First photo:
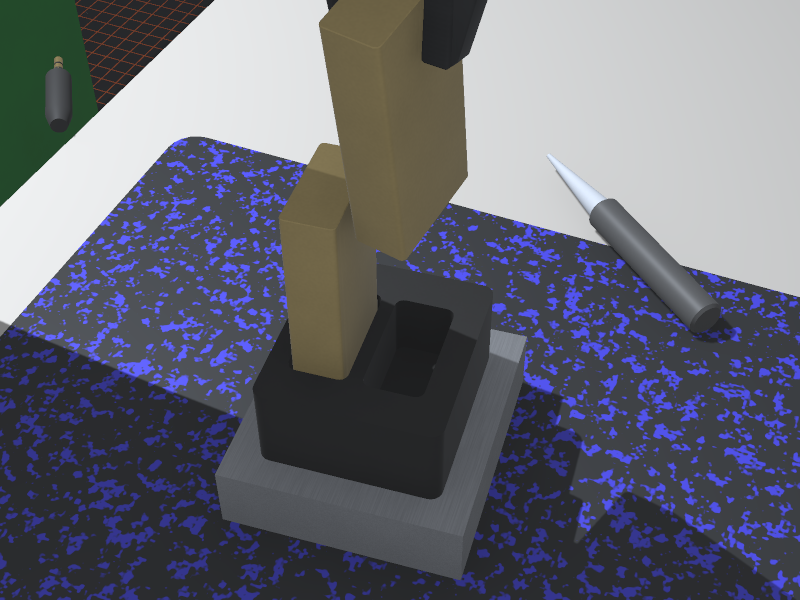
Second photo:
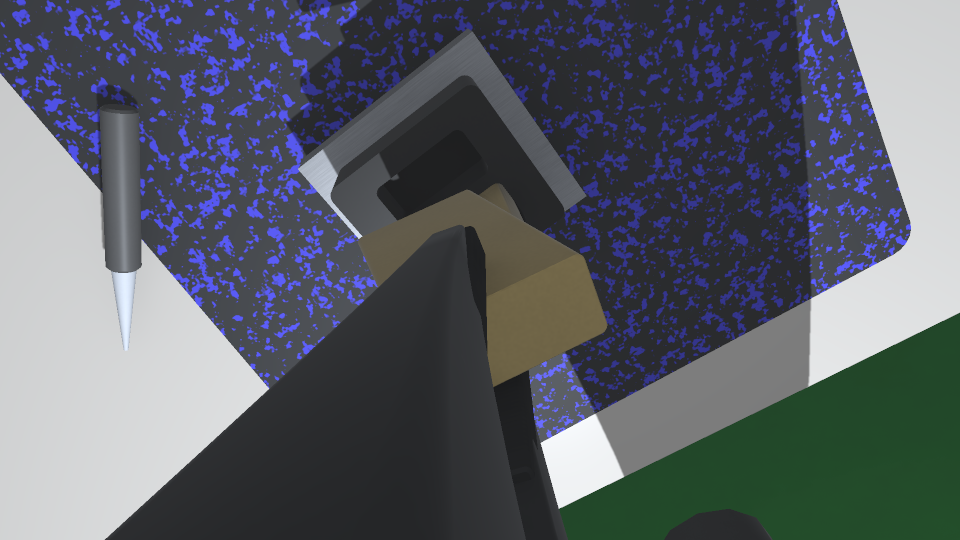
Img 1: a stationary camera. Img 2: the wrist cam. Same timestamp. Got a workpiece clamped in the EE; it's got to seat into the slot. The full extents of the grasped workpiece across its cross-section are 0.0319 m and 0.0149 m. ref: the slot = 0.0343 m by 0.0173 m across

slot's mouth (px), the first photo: x=409, y=346
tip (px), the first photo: x=412, y=206
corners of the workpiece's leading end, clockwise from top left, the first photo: x=420, y=152, x=470, y=174, x=404, y=263, x=353, y=239
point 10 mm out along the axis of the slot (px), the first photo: x=409, y=321
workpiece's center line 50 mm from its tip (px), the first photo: x=397, y=66
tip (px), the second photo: x=425, y=239
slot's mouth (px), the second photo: x=432, y=180
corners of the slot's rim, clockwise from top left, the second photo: x=373, y=191, x=458, y=126, x=491, y=169, x=407, y=232
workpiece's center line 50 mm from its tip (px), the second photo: x=473, y=293
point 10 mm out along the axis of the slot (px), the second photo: x=433, y=189
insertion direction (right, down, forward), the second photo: [-0.09, -0.38, 0.92]
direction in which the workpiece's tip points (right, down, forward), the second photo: [-0.26, -0.26, 0.93]
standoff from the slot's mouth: 47.3 mm
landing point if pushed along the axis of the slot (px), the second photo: x=422, y=190
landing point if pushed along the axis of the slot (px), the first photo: x=412, y=335
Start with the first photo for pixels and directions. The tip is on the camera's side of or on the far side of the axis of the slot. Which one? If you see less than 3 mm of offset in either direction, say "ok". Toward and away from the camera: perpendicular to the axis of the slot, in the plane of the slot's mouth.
far side
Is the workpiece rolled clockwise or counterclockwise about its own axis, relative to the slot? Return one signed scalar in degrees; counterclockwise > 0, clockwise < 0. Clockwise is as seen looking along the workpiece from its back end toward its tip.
-16
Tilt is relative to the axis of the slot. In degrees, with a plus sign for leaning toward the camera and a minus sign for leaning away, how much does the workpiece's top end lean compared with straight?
+11°
